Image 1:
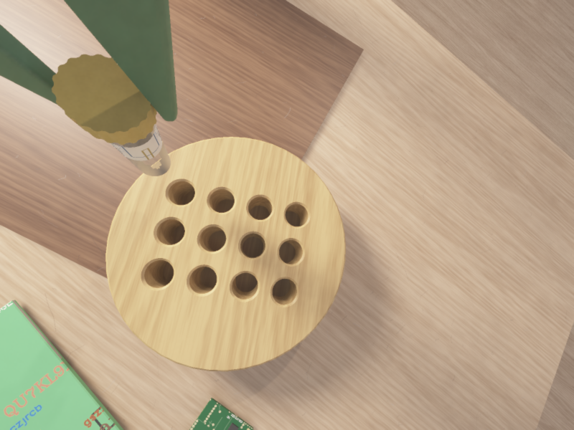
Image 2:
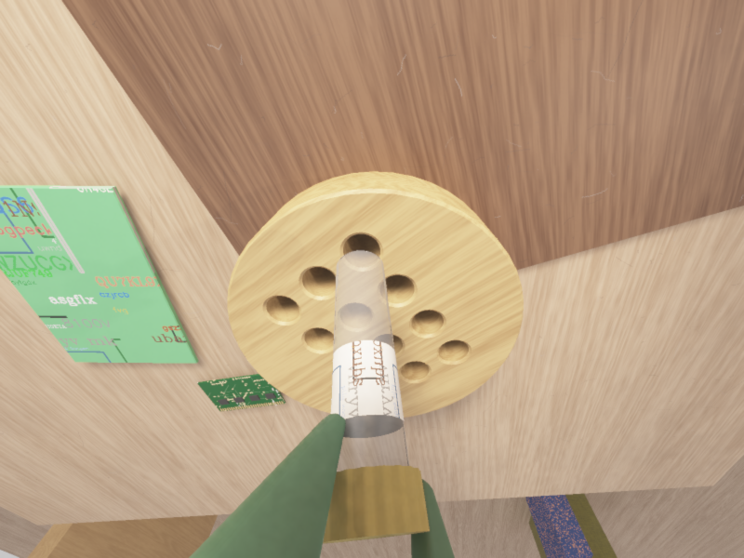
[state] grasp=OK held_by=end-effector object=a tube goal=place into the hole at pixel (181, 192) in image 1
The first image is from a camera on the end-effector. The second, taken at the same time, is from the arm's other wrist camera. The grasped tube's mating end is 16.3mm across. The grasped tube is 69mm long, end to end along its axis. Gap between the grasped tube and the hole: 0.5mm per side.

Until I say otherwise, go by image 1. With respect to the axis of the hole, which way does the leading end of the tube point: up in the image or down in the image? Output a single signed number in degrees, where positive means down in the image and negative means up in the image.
-8
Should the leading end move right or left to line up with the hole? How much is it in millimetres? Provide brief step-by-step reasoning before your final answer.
Leading end at [154, 162], hole at [181, 192]
Gap along the axis ≈ 30.6 mm
Pushed straight in, it lands at [174, 180]
Its miss has a component of 8.4 px left
Scale that way ≈ 1.58 px/mm
Offset = 8.4 / 1.58 = 5.3 mm
=> 5.3 mm right
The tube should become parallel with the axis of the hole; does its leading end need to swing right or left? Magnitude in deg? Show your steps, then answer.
Leading end at [154, 162]
50 mm back along its center line: [127, 124]
If it were straight, that would be at [85, 99]
The difference has a component of 41.0 px right
At about 3.43 px/mm, that's 41.0 / 3.43 = 12.0 mm
Its back end leans asin(12.0 / 50) = 14° that way, so its leading end points left
=> 14° right
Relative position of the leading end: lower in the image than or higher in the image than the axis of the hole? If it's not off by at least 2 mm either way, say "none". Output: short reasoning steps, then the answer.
Leading end at [154, 162], hole at [181, 192]
Gap along the axis ≈ 30.6 mm
Pushed straight in, it lands at [174, 180]
Its miss has a component of 12.0 px up in the image
Scale that way ≈ 1.42 px/mm
Offset = 12.0 / 1.42 = 8.5 mm
=> higher
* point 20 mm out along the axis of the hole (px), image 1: [170, 183]
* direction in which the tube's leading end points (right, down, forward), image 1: [-0.40, 0.04, 0.91]
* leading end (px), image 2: [360, 266]
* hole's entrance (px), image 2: [361, 252]
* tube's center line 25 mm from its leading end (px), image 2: [362, 327]
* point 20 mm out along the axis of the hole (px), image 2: [358, 275]
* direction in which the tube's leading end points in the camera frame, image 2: [-0.08, -0.72, 0.69]
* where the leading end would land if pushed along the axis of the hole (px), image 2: [364, 232]
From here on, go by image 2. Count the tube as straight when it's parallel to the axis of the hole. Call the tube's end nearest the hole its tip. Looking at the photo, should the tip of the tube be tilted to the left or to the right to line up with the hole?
To the right.
